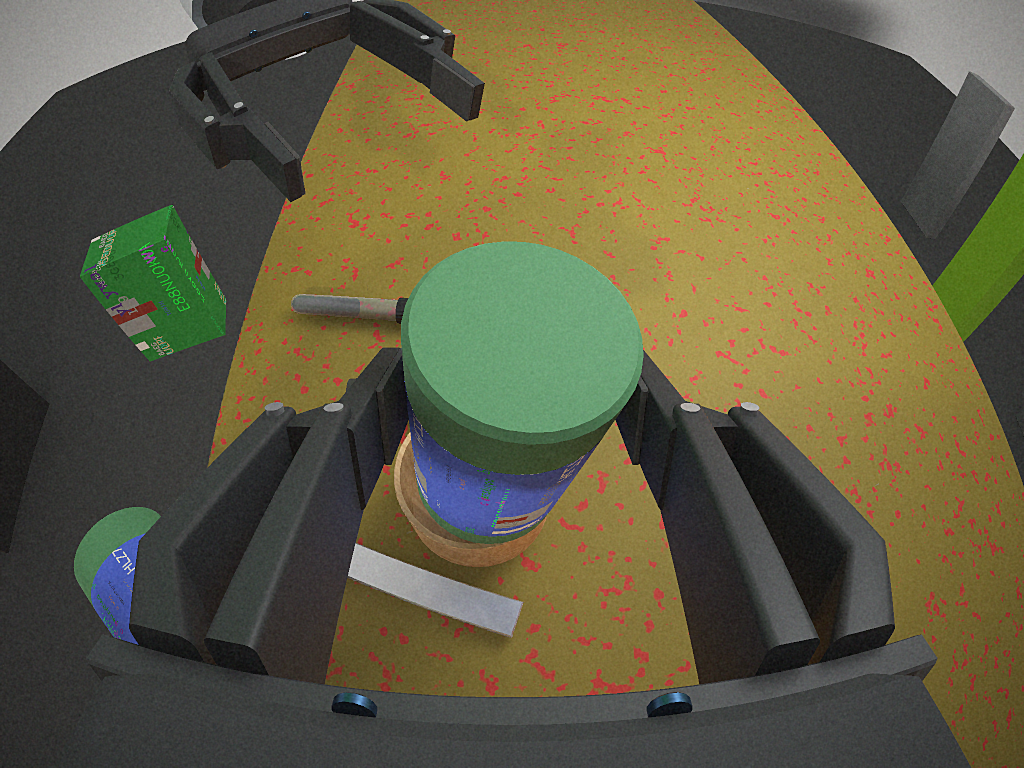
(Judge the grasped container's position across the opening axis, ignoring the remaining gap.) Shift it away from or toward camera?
Away
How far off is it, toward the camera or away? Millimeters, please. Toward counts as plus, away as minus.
+6 mm
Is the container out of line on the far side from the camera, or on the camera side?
On the camera side, 6 mm.
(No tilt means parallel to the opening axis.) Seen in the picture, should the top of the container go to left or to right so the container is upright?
left
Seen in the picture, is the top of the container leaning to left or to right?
right
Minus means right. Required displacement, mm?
6 mm
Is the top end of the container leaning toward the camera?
Yes
